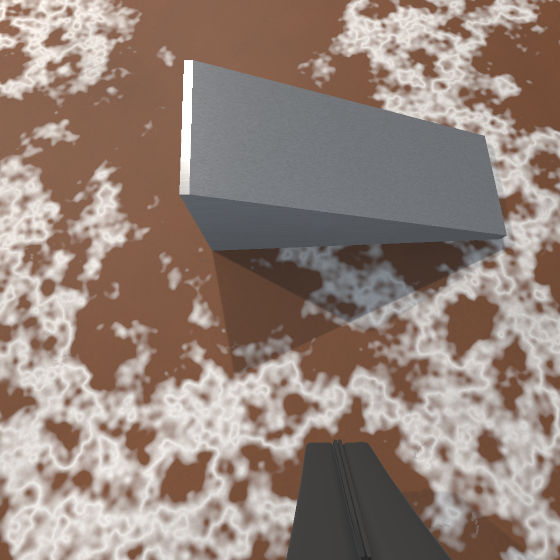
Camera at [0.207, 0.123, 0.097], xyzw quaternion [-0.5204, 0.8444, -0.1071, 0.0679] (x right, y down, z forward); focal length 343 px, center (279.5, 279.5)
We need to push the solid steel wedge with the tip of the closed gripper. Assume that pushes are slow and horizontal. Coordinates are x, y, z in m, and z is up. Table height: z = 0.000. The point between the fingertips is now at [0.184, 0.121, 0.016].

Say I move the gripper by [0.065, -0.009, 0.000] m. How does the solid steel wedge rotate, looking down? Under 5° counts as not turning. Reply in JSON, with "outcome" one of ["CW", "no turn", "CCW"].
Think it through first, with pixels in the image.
The push goes from [336, 464] to [245, 198].
In the image, it goes mostly up.
The center of mass is at [316, 175]. Projected to the push's height, it's at [317, 166].
The push's line passes left of the center of mass.
Pushing up, left of the center of mass, turns it clockwise.
Answer: {"outcome": "CW"}

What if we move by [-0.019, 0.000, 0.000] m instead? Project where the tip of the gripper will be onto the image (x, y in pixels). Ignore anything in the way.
[381, 555]
